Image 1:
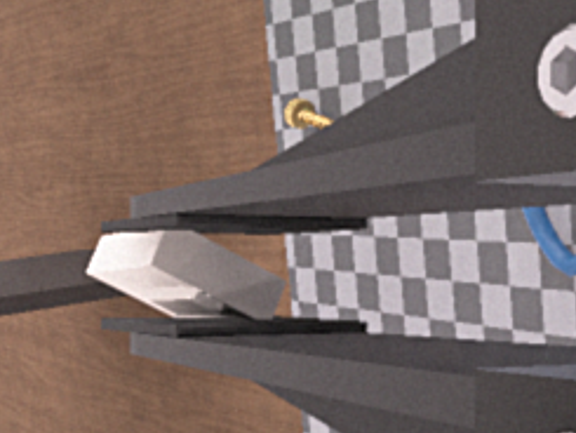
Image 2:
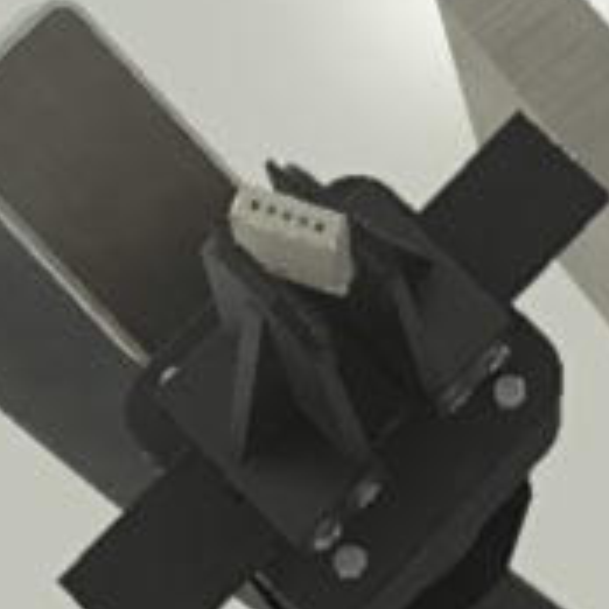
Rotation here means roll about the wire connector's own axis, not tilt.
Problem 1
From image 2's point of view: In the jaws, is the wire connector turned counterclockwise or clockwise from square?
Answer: Counterclockwise
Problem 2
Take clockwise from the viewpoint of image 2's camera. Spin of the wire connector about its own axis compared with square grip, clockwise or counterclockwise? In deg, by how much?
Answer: Counterclockwise, 25°
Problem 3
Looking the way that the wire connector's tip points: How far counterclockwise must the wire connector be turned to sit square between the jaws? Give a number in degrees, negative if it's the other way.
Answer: 25
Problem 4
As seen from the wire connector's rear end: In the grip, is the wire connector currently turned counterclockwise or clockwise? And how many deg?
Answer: Clockwise, 25°
